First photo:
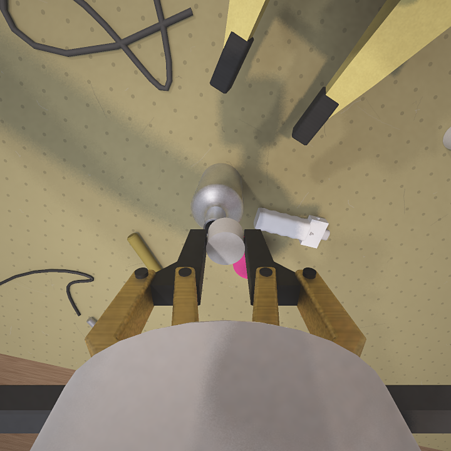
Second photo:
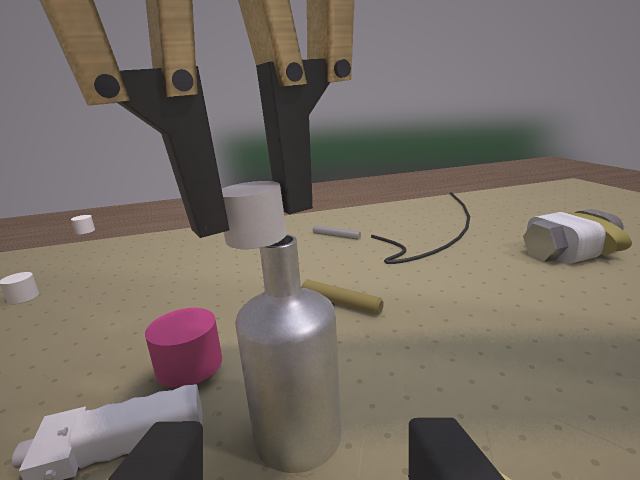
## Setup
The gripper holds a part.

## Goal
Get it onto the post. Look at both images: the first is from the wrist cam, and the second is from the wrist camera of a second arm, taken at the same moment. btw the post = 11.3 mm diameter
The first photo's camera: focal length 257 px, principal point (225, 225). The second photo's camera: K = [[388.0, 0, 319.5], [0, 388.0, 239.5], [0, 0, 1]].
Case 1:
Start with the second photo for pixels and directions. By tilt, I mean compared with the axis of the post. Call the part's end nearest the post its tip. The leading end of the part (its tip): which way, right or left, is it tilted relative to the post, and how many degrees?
Right, 2.2°
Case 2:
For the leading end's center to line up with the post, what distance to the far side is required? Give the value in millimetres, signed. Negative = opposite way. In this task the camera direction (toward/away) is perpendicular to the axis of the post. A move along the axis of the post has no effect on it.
+0.8
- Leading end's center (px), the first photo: (225, 233)
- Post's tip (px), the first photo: (213, 228)
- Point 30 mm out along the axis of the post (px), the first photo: (208, 262)
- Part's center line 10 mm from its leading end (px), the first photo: (225, 243)
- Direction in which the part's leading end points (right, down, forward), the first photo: [0.00, -0.46, 0.89]
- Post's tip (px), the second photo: (277, 240)
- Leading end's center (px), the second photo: (256, 237)
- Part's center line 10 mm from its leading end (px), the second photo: (251, 205)
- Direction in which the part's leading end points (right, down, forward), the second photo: [0.10, 0.93, 0.36]
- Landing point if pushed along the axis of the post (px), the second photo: (257, 243)
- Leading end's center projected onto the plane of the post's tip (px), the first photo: (225, 231)
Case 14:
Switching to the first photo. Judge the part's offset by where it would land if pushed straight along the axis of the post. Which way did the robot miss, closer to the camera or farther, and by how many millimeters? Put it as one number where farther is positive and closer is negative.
+0.9 mm
